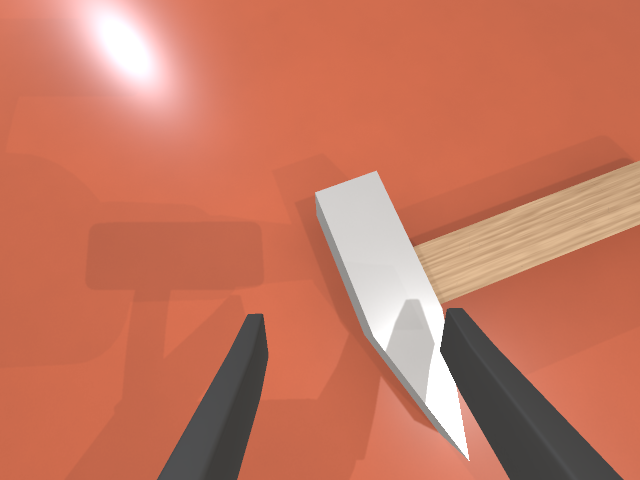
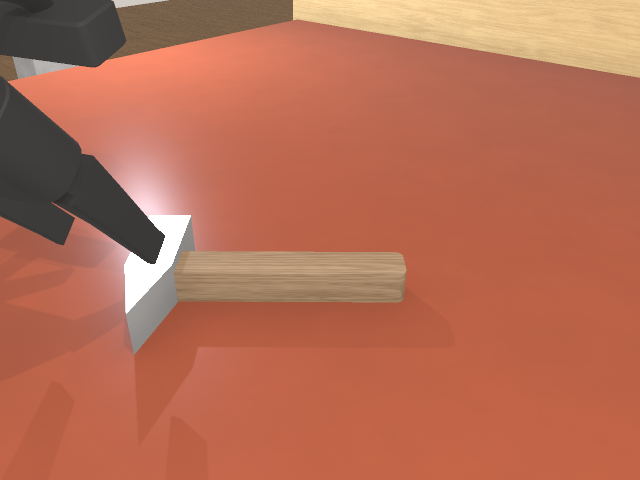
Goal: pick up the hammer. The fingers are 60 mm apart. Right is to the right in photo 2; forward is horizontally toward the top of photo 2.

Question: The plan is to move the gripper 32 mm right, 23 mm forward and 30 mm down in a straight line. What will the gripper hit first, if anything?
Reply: The hammer
